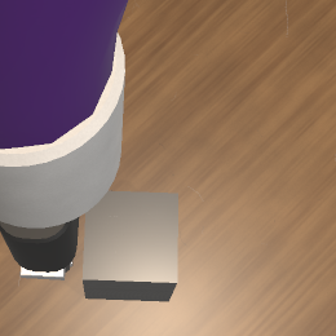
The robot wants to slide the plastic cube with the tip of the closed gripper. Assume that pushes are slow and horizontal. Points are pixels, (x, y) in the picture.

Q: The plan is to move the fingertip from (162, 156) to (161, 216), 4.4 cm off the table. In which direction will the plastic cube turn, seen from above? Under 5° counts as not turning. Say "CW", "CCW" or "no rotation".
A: CW
